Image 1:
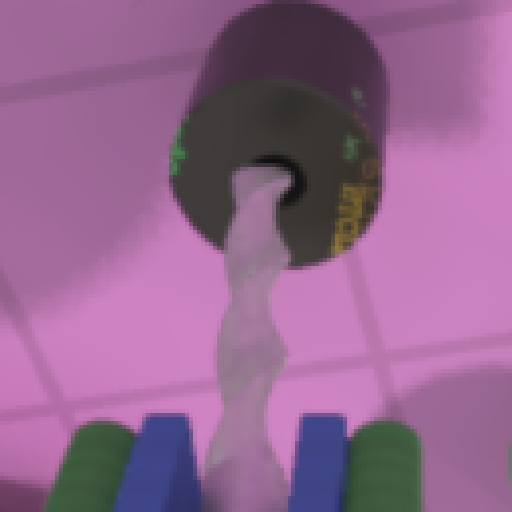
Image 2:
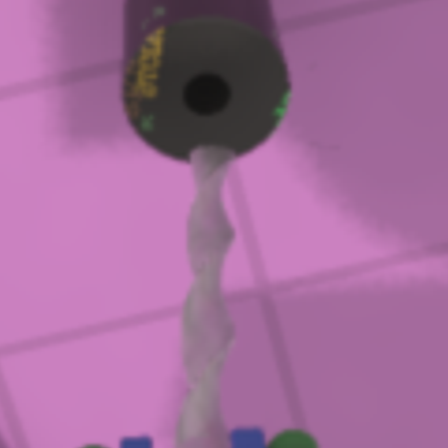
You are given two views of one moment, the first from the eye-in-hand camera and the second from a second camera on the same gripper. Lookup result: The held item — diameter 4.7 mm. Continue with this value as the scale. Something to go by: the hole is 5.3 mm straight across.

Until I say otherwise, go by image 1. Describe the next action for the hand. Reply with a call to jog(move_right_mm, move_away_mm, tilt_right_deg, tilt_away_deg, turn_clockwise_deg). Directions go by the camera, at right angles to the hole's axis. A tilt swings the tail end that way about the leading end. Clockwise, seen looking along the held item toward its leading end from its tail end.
jog(1.1, 3.3, -5, 2, 0)
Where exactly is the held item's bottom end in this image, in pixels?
(262, 178)
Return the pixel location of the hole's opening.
(276, 181)
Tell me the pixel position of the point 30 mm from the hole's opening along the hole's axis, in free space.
(225, 409)
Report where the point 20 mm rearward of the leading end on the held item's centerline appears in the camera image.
(254, 324)
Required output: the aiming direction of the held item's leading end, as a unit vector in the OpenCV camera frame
[-0.09, -0.58, 0.81]
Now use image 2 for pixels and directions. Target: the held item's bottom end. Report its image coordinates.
(213, 155)
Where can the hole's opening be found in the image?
(206, 94)
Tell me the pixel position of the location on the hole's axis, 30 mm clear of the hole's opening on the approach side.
(230, 303)
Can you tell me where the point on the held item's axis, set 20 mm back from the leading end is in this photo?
(208, 300)
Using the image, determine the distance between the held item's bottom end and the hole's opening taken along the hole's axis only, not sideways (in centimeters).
0.58 cm
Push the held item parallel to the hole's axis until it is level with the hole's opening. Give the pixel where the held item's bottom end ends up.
(209, 122)
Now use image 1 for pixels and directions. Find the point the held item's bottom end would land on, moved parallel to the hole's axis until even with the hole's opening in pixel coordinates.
(270, 144)
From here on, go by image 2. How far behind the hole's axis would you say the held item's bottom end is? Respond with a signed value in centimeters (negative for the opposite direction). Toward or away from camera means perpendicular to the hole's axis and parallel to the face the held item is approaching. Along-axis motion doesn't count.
0.35
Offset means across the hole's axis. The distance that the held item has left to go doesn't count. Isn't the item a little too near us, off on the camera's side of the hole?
No
